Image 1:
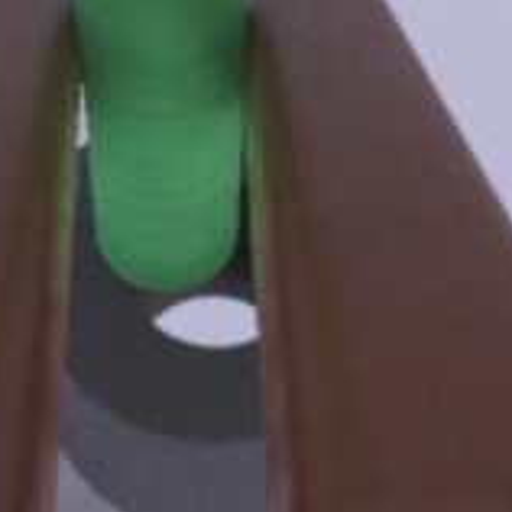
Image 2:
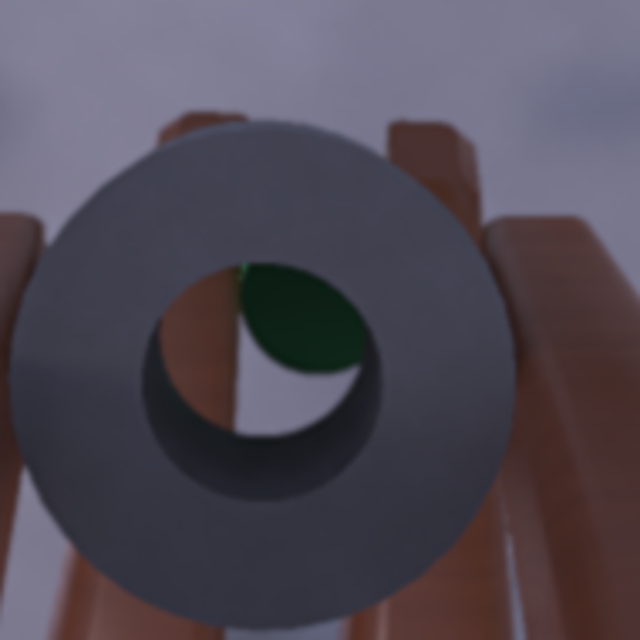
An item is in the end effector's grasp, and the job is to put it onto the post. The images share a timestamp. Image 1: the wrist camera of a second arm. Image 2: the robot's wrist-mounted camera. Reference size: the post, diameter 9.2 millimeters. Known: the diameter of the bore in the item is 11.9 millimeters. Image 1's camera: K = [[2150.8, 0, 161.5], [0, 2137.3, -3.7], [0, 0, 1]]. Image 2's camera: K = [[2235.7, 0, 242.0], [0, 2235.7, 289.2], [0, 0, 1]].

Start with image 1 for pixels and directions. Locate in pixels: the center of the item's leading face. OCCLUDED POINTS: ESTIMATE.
[216, 260]
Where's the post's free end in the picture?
[166, 226]
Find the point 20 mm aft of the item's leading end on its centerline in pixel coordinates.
[213, 371]
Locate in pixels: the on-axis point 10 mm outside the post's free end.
[168, 286]
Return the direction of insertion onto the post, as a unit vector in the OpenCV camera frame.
[-0.01, -0.51, -0.86]
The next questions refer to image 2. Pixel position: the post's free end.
[318, 297]
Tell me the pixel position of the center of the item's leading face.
[262, 334]
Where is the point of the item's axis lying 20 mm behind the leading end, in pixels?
[262, 382]
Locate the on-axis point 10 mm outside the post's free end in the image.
[323, 316]
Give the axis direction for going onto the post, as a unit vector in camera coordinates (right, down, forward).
[0.01, -0.10, 1.00]
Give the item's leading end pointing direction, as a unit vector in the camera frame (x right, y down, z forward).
[0.01, -0.10, 1.00]
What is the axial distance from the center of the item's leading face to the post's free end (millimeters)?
0.6 mm
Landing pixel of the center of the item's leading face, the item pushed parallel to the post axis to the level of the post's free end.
[262, 332]
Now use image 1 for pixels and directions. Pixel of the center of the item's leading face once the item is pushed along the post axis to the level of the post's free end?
[216, 257]
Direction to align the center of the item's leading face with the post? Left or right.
left
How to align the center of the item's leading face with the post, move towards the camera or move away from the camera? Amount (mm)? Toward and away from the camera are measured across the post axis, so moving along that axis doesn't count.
away, 2.2 mm
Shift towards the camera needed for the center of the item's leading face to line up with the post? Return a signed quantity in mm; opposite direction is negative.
-2.2
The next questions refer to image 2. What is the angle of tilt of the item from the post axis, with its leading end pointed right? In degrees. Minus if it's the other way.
0
